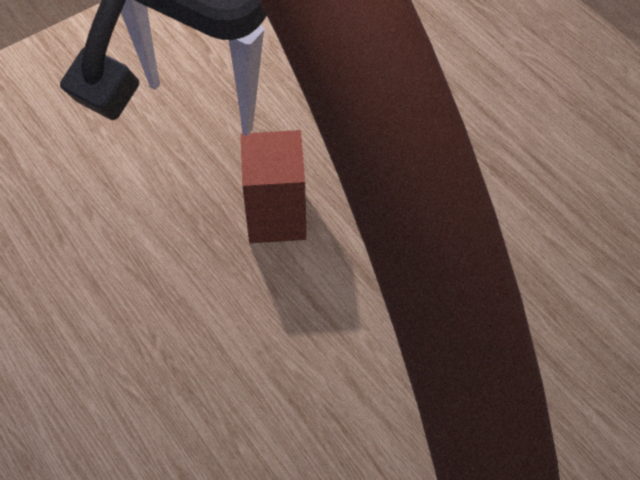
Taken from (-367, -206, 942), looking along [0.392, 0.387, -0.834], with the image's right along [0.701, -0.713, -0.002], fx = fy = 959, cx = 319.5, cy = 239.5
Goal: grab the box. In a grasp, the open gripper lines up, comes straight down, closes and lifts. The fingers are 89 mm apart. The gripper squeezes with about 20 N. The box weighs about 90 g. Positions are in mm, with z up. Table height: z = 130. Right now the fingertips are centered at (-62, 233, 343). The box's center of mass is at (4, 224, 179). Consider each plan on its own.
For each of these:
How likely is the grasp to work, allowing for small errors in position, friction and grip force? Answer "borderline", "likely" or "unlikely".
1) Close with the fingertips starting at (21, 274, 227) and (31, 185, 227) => unlikely
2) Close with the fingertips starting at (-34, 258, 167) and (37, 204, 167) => likely
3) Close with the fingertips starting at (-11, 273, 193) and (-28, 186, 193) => unlikely
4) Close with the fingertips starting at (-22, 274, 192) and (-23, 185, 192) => unlikely
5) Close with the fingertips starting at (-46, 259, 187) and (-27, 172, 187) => unlikely
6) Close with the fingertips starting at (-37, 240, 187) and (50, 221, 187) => likely
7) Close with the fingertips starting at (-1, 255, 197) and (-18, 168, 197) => unlikely
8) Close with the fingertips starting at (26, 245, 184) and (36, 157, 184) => unlikely
